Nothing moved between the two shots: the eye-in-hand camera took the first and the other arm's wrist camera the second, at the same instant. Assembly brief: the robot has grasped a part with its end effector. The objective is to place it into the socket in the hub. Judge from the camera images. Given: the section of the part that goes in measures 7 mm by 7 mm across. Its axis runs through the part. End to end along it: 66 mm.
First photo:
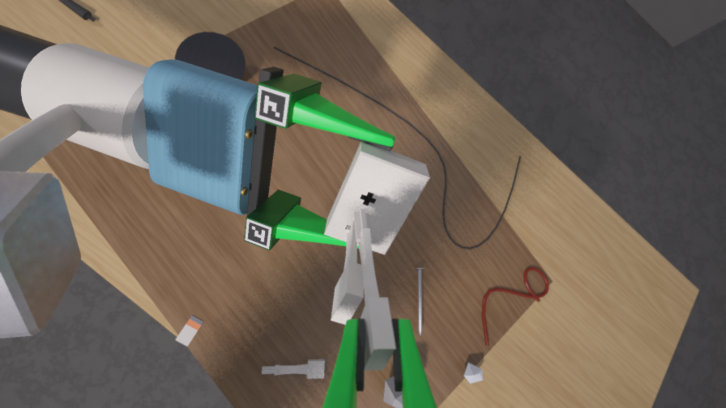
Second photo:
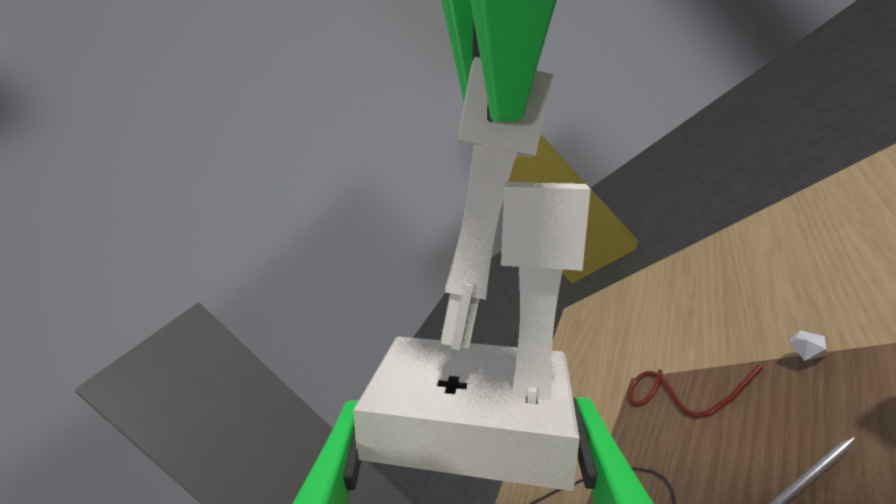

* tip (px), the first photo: (361, 213)
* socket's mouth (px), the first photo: (368, 198)
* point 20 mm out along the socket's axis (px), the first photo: (367, 222)
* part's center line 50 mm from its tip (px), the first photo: (373, 313)
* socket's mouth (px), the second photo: (452, 384)
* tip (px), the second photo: (454, 344)
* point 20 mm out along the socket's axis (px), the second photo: (452, 315)
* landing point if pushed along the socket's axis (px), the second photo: (454, 391)
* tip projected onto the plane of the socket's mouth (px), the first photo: (362, 198)

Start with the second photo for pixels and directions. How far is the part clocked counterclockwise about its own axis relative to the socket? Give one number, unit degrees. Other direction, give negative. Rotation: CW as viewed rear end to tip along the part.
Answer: +12

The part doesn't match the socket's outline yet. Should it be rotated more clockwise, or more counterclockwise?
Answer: It should be rotated more clockwise.

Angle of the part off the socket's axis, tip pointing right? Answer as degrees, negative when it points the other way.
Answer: -11

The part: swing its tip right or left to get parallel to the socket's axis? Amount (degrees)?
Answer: right, 11°

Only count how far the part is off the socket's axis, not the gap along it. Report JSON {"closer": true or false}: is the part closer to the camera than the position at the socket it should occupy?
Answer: {"closer": true}

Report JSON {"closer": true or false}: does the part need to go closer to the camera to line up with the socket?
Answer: {"closer": false}

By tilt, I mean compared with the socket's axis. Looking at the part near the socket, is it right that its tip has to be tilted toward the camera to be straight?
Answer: No

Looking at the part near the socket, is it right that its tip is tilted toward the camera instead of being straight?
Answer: Yes

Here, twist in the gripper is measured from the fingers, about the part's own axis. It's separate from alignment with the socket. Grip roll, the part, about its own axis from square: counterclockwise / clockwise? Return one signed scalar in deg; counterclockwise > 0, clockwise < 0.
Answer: -12

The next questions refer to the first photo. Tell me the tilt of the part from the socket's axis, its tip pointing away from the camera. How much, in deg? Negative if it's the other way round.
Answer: -13
